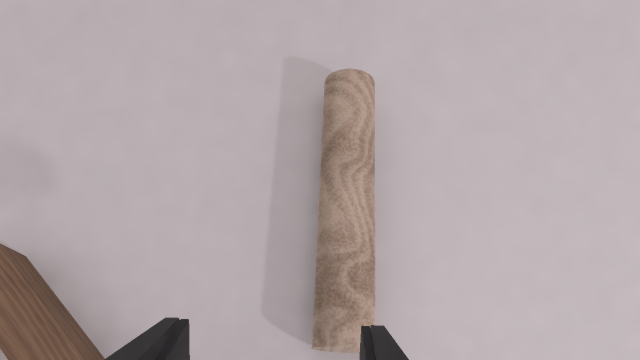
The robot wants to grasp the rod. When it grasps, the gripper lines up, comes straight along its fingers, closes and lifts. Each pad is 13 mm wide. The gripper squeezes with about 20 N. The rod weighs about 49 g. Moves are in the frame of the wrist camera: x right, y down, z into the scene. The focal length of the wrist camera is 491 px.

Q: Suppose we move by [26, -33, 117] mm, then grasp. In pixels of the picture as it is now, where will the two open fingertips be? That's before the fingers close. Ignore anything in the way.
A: [308, 195] and [394, 198]

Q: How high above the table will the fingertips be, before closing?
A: 16 mm

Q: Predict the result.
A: It's held firmly, and lifts cleanly.

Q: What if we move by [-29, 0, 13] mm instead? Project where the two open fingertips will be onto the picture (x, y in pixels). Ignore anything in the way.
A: [94, 327] and [248, 332]

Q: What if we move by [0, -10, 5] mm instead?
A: [194, 299] and [358, 305]

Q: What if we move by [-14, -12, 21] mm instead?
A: [159, 277] and [304, 283]

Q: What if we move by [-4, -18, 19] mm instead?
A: [194, 256] and [341, 262]

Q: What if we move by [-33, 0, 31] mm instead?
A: [109, 309] and [244, 314]
